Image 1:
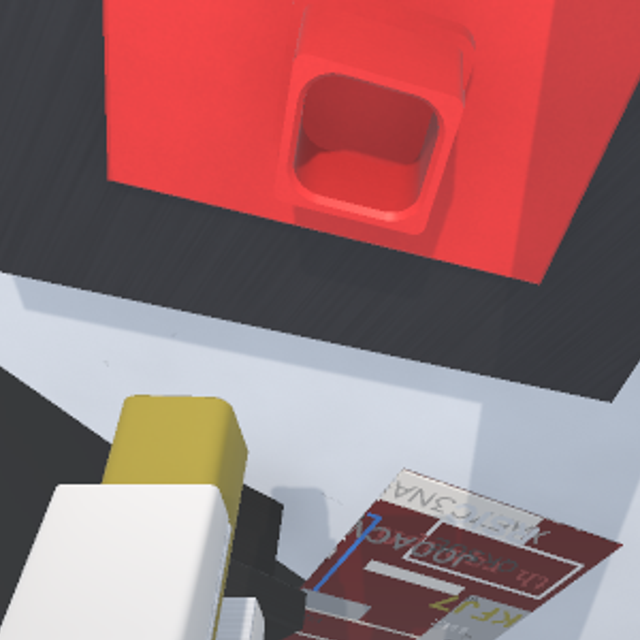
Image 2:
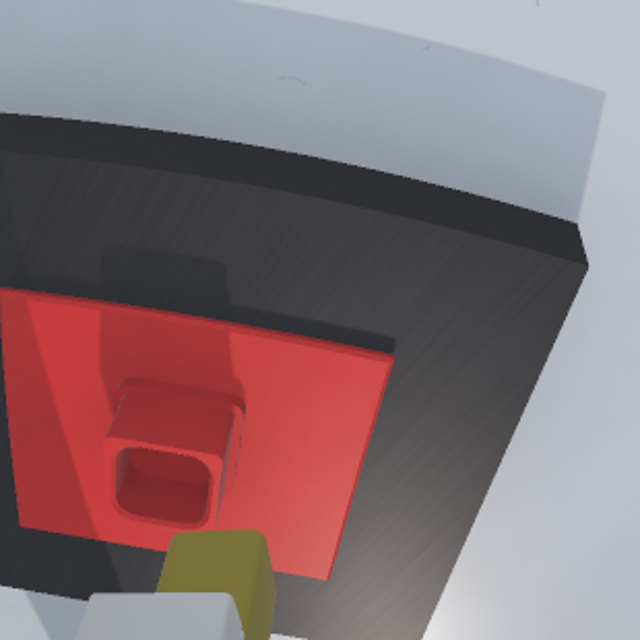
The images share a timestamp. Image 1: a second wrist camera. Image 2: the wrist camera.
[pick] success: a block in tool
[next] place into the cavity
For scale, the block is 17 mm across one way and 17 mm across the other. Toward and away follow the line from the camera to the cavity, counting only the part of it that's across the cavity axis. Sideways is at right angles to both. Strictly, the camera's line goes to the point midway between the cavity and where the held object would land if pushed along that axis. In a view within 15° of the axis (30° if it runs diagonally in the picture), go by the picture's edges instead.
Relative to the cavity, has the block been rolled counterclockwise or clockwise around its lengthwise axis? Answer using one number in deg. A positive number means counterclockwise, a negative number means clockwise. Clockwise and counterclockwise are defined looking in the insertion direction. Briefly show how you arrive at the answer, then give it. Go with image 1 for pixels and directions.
Across its tip, its midline runs from (139, 424) to (238, 427)
Matched to the cavity, that would run from (137, 416) to (238, 435)
So it's rolled about 16° counterclockwise
So: 16
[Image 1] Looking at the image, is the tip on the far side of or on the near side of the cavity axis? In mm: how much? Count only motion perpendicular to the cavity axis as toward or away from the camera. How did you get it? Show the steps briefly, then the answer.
Image 1: tip at (188, 425), cavity at (364, 152)
Image 2: tip at (224, 565), cavity at (160, 489)
Let g be the gap along the axis, d the offset away from image 1's camera, and s the offset to the right in image 1
s ≈ -20.2 mm
In image 1 it looks 44.8 mm out along the axis: 0.55 g + 0.83 d + 0.1 s = 44.8
In image 2 it looks 9.2 mm out along the axis: 0.72 g - 0.68 d + 0.12 s = 9.2
Solving: g = 42.7 mm, d = 28.1 mm
So: Far side, 28.1 mm
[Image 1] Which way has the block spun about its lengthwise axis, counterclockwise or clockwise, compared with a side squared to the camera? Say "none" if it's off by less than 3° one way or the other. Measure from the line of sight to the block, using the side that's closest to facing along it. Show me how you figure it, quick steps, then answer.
Across its tip, its midline runs from (139, 424) to (238, 427)
Square to the camera, that would run from (137, 414) to (238, 437)
So it's rolled about 21° counterclockwise
So: Counterclockwise
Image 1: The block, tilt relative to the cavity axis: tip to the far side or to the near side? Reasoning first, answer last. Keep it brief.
If it were straight, the block would be seen about 52° from end-on
It's seen about 57° from end-on
Its rear end leans 57 - 52 = 5° to the far side, so its tip points to the near side
So: Near side
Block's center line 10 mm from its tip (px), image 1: (177, 478)
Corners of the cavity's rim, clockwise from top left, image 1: (308, 70), (447, 110), (412, 222), (288, 191)
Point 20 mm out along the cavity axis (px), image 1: (356, 227)
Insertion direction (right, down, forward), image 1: [0.01, -0.82, 0.57]
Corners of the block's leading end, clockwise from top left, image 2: (171, 532), (262, 529), (275, 595), (191, 598)
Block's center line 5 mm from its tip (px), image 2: (220, 585)
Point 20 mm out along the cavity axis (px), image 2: (140, 553)
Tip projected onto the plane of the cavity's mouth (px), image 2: (260, 412)
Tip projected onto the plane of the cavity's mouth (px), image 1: (228, 254)
